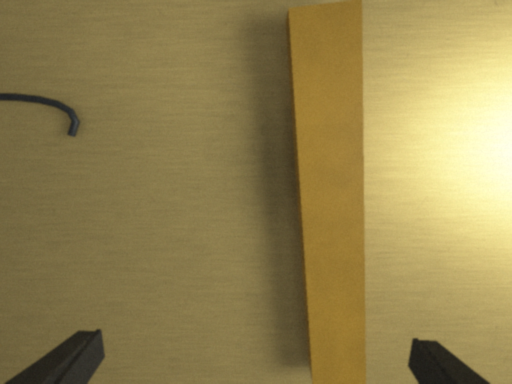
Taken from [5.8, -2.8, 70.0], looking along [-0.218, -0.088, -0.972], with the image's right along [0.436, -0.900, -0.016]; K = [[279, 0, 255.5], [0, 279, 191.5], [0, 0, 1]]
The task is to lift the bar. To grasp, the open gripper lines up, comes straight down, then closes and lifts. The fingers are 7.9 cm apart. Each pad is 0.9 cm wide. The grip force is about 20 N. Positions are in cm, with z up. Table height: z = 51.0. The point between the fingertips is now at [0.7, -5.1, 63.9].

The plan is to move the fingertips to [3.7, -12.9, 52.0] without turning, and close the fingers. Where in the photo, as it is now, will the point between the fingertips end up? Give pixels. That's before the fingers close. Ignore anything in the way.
[382, 220]

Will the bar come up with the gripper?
No.

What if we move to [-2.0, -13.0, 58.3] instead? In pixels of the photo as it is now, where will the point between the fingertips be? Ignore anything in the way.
[374, 360]

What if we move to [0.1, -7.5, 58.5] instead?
[298, 285]

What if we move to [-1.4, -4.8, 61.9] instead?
[222, 345]

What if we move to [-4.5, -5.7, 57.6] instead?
[223, 332]
